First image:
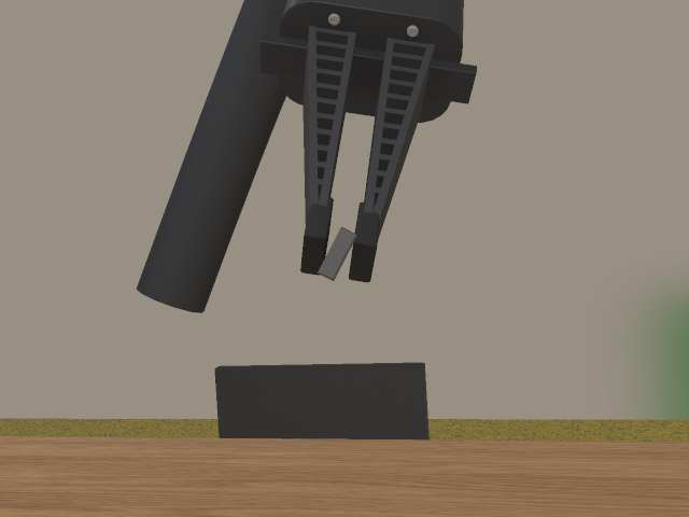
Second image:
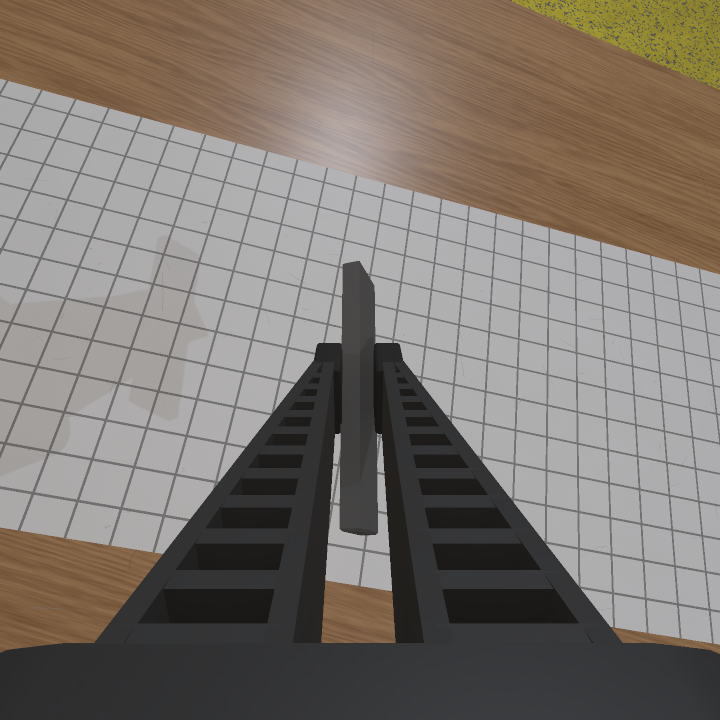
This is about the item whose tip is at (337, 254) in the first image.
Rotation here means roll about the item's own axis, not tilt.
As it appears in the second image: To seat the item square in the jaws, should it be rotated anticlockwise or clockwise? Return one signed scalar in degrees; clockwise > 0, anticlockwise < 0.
19
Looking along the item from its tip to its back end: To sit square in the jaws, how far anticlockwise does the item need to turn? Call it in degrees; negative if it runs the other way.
19
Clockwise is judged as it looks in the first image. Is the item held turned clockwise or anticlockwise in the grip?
Clockwise
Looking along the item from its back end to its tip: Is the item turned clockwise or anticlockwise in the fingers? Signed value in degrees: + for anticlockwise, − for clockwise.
19
